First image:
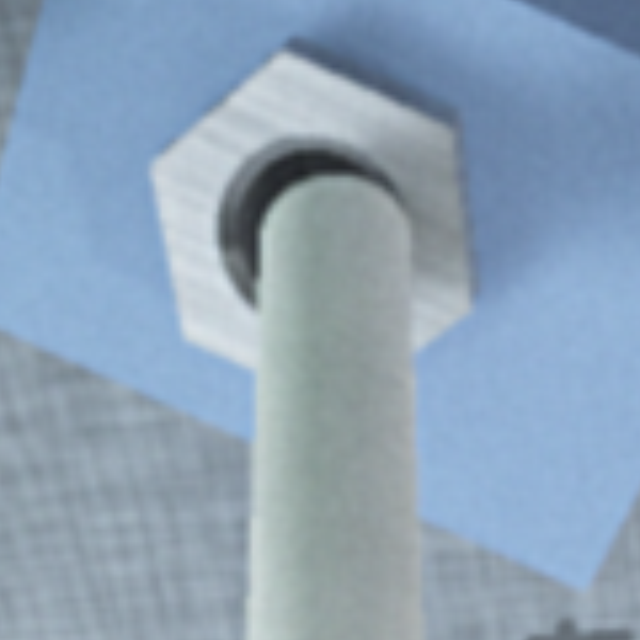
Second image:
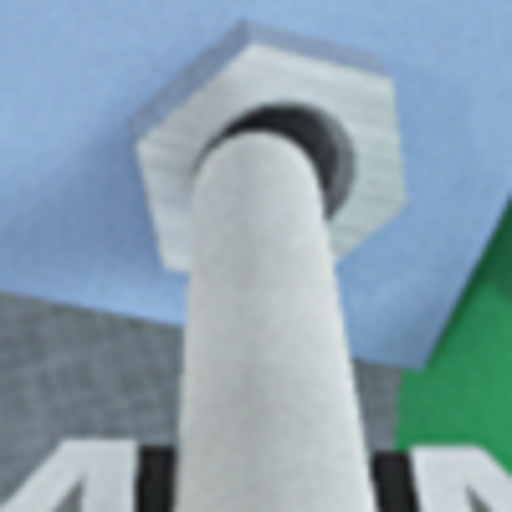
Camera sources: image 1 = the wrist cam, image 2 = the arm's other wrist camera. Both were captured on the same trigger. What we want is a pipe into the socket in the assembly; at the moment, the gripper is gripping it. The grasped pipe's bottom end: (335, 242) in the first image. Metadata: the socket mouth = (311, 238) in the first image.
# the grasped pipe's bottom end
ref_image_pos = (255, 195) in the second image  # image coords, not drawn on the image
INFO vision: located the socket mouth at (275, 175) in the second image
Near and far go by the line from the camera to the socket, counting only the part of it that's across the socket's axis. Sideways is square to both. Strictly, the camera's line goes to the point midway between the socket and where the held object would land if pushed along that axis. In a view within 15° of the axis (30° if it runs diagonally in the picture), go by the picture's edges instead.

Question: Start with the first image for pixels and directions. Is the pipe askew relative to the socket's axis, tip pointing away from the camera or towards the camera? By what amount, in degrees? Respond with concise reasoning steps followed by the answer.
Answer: Tip at (335, 242)
30 mm back along its center line: (335, 526)
If it were straight, that would be at (242, 398)
The difference has a component of 67.9 px away from the camera
At about 14.49 px/mm, that's 67.9 / 14.49 = 4.7 mm
Its rear end leans asin(4.7 / 30) = 9° that way, so its tip points towards the camera
=> 9° towards

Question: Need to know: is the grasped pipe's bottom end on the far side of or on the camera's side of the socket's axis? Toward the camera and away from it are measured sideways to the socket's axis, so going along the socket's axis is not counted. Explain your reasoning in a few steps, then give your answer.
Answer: The first image: tip at (335, 242), socket at (311, 238)
The second image: tip at (255, 195), socket at (275, 175)
Let g be the gap along the axis, d the offset away from the first image's camera, and s the offset to the right in the first image
s ≈ 1.6 mm
In the first image it looks -0.7 mm out along the axis: 0.36 g + 0.93 d - 0.01 s = -0.7
In the second image it looks 0.9 mm out along the axis: 0.55 g - 0.52 d - 0.66 s = 0.9
Solving: g = 2.1 mm, d = -1.5 mm
=> Camera's side

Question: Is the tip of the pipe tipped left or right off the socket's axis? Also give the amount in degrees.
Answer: 18° left

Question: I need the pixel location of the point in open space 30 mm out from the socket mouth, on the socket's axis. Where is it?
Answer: (215, 390)

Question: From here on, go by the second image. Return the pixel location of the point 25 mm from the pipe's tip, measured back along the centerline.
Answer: (260, 279)

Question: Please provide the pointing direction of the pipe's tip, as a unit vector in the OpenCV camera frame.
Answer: [0.01, -0.42, 0.91]

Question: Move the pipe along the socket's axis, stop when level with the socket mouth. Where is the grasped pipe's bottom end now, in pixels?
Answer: (250, 183)

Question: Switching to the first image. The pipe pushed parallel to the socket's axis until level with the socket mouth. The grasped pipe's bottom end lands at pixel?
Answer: (341, 233)
